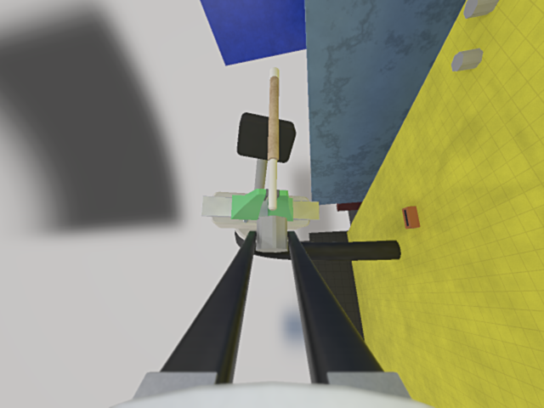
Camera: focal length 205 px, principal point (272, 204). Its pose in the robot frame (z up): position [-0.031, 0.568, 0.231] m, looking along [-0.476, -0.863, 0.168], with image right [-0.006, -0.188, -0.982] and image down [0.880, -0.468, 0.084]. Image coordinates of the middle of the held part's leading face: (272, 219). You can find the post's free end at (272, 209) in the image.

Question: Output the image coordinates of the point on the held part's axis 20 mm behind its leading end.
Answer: (272, 247)
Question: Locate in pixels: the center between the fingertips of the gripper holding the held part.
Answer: (272, 233)
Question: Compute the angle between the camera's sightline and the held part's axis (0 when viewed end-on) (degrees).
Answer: 75 deg
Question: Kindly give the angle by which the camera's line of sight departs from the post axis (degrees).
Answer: 72 deg
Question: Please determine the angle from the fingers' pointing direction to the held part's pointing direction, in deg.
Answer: 54 deg
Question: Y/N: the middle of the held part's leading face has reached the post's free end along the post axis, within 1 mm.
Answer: No
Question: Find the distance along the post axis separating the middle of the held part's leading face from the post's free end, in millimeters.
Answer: 6.2 mm
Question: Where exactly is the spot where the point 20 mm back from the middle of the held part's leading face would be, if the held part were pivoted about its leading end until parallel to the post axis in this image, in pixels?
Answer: (271, 247)
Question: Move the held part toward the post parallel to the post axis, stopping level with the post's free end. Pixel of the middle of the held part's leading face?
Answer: (272, 211)
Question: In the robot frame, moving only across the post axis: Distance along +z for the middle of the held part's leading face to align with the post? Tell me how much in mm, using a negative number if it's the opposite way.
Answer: -0.8
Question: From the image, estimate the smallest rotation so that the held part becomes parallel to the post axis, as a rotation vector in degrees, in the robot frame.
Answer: [0, -1, 0]
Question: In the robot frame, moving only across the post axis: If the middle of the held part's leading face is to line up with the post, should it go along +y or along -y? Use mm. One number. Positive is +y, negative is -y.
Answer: 3.9
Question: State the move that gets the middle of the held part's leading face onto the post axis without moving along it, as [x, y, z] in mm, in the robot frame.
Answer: [0.6, 3.9, -0.8]
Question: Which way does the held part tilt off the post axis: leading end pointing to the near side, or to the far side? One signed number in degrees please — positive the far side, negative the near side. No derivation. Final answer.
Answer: 0
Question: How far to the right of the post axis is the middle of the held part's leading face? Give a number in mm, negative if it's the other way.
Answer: 0.0
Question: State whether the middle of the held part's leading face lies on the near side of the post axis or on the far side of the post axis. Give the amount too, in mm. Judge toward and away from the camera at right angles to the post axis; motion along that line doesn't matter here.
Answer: Can't tell exactly from this view: probably between 1.0 mm to the far side and 11.0 mm to the far side. A closer look or another angle would help.
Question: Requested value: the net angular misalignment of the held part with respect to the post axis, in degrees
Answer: 1 deg
